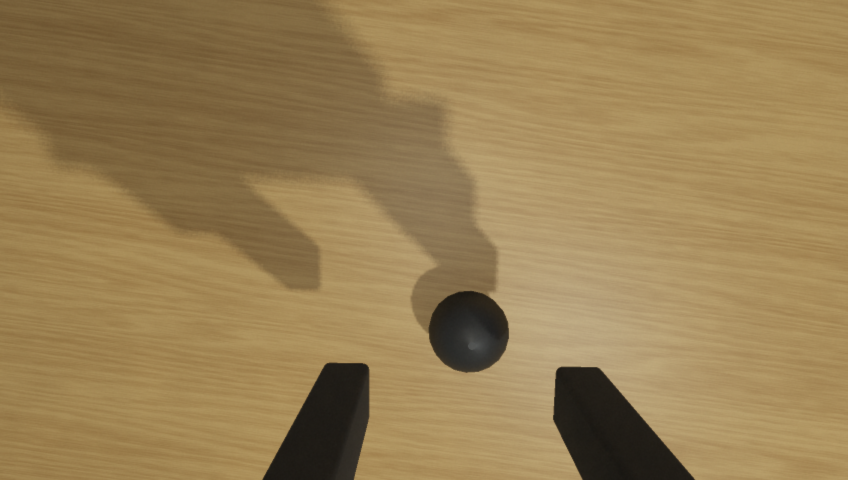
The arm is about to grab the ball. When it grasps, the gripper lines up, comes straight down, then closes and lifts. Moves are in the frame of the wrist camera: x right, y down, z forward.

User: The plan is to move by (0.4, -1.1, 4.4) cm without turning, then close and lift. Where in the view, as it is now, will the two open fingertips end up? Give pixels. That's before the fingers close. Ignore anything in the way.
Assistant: (393, 326) and (533, 328)

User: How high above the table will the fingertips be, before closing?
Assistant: 1.6 cm

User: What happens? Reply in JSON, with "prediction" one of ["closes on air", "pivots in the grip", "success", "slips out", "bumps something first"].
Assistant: {"prediction": "success"}
